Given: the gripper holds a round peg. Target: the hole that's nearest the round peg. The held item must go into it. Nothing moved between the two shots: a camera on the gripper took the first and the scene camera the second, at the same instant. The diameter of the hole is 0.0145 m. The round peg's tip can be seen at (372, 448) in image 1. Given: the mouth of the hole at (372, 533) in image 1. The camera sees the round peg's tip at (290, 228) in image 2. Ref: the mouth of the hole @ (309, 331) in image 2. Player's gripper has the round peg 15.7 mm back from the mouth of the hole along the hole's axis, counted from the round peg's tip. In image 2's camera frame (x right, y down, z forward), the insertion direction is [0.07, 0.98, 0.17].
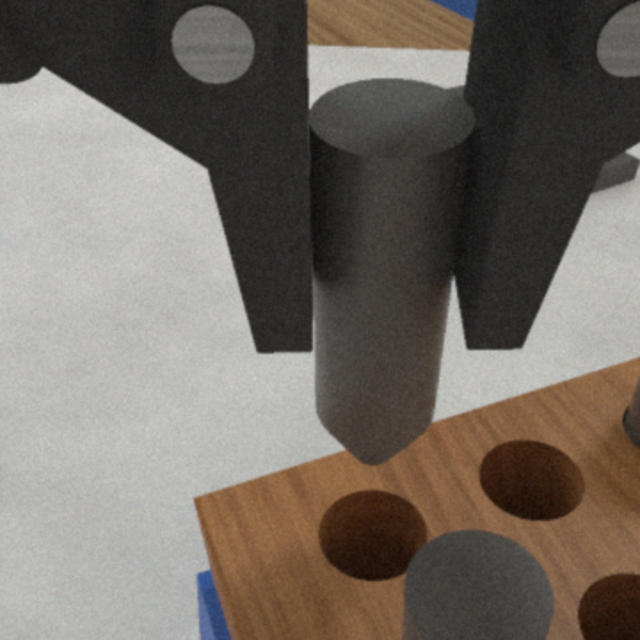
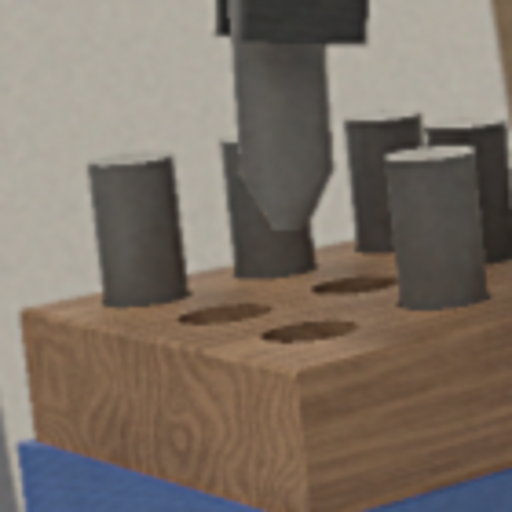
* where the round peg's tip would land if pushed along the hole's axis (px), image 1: (372, 525)
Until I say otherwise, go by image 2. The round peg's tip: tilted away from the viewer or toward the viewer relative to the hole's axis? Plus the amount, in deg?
toward, 2°
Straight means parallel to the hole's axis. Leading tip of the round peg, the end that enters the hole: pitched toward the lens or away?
Toward the lens
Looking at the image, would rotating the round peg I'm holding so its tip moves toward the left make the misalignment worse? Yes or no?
Yes
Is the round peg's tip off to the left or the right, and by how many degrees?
The left, 2°
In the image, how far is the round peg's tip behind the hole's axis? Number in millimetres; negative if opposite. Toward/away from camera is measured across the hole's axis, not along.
-0.2
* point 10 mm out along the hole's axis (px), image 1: (373, 485)
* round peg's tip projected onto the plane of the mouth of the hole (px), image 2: (302, 332)
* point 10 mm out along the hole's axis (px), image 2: (302, 265)
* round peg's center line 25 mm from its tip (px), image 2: (279, 57)
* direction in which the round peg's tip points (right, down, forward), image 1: [0.01, 0.71, 0.70]
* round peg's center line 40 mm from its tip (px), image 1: (389, 153)
